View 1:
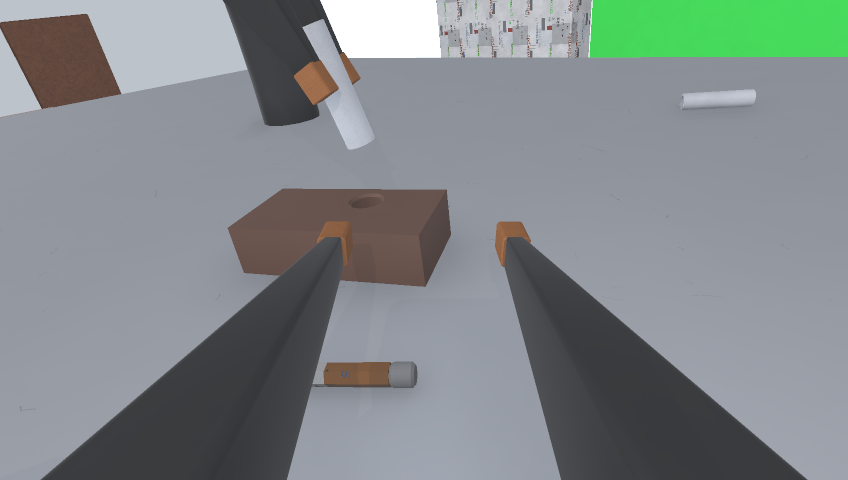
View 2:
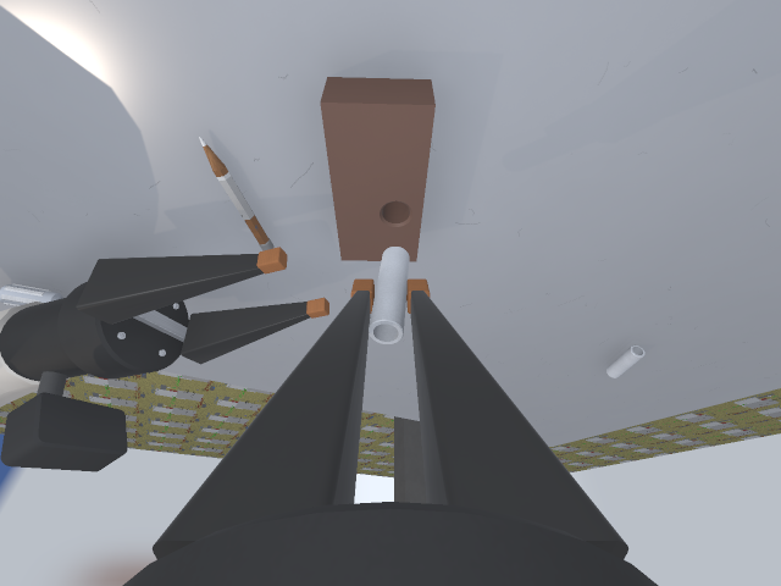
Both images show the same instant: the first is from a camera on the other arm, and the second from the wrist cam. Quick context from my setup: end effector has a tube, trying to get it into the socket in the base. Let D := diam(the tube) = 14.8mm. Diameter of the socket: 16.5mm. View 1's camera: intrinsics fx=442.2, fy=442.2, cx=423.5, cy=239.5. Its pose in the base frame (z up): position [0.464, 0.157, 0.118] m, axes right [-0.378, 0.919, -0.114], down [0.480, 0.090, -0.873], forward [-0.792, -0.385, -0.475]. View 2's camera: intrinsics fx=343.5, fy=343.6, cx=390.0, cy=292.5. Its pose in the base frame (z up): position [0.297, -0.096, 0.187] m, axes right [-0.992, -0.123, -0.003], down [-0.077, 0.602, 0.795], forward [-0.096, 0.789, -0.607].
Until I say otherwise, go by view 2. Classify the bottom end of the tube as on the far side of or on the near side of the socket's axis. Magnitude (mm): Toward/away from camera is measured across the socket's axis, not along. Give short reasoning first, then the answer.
View 2: leading end at (395, 258), socket at (396, 214)
View 1: leading end at (361, 142), socket at (366, 200)
Let g be the gap along the axis, d the offset away from view 2's camera, and s the offset to the right in view 2
s ≈ -0.3 mm
In view 2 it looks 22.9 mm out along the axis: 0.64 g + 0.77 d = 22.9
In view 1 it looks 28.7 mm out along the axis: 0.93 g - 0.16 d + 0.34 s = 28.7
Solving: g = 31.6 mm, d = 3.5 mm
Final answer: Far side, 3.5 mm

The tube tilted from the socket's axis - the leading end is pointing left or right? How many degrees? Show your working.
Leading end at (395, 258)
50 mm back along its center line: (387, 322)
If it were straight, that would be at (396, 338)
The difference has a component of 8.9 px left
At about 2.26 px/mm, that's 8.9 / 2.26 = 3.9 mm
Its tail end leans asin(3.9 / 50) = 4° that way, so its leading end points right
Final answer: Right, 4°

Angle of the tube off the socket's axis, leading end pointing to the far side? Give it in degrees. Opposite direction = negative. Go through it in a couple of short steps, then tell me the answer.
If it were straight, the tube would be seen about 47° from end-on
It's seen about 34° from end-on
Its tail end leans 47 - 34 = 13° to the near side, so its leading end points to the far side
Final answer: 13
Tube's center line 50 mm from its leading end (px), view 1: (314, 40)
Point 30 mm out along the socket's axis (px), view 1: (355, 145)
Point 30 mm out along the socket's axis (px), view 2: (396, 251)
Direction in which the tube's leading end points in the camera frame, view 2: [0.09, -0.63, 0.77]
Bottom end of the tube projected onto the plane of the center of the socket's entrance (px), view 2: (395, 219)
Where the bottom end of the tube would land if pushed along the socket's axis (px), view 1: (372, 200)
